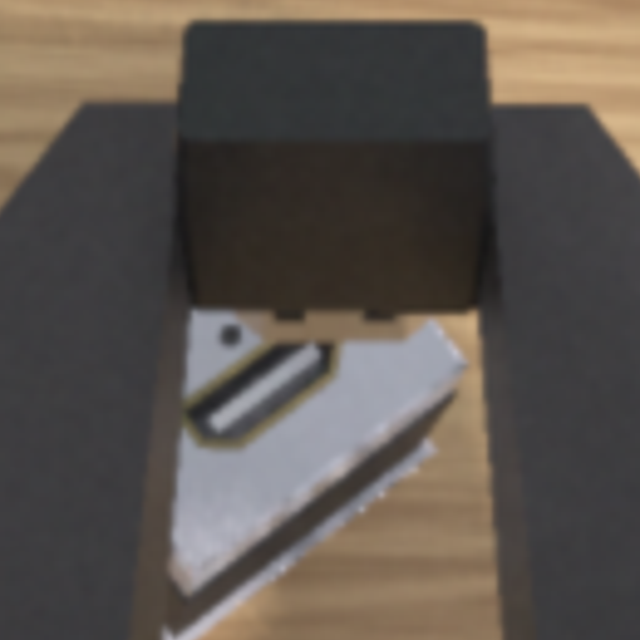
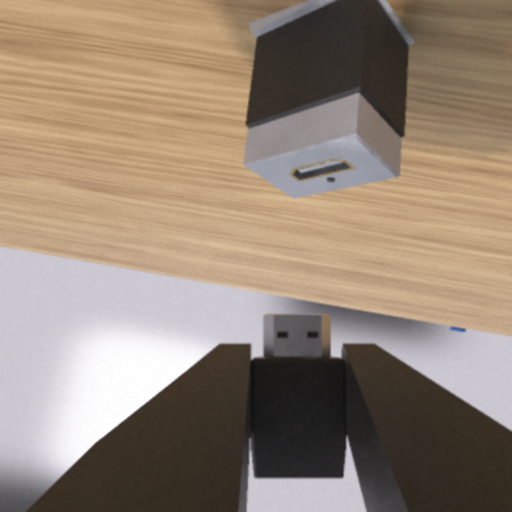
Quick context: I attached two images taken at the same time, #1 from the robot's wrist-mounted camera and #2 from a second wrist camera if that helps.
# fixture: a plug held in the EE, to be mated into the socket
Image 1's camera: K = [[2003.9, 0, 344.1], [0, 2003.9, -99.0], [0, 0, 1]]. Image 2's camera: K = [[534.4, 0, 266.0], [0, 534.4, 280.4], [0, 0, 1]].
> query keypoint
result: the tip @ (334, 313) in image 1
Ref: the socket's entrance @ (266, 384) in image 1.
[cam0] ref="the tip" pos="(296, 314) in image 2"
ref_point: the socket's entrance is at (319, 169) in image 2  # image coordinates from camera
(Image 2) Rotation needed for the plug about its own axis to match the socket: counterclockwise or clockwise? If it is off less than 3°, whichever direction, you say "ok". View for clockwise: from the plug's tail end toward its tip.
counterclockwise
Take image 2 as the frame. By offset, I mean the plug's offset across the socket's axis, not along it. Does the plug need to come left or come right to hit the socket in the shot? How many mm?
Right, 2.0 mm
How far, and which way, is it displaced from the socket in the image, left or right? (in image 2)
2.0 mm left
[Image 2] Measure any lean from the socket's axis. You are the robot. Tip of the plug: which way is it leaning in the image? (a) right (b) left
b
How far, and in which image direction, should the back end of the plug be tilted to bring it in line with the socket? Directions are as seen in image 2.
6° to the left
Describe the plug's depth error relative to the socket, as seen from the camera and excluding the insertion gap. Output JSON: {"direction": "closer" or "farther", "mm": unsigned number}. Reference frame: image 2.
{"direction": "closer", "mm": 3.2}
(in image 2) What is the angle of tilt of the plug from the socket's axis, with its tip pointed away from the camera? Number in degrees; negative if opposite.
-9
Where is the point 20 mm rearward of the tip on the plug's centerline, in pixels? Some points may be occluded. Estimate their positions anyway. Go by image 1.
(334, 180)
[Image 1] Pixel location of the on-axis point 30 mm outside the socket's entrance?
(297, 289)
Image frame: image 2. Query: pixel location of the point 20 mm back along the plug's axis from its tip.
(297, 411)
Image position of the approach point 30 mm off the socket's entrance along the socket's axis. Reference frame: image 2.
(308, 294)
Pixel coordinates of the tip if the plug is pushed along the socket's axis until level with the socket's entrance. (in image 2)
(311, 162)
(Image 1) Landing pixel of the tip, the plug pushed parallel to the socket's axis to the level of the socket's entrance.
(290, 421)
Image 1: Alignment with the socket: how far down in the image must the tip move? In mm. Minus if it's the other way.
-3.1
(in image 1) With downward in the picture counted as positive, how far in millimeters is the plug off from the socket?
+3.1 mm
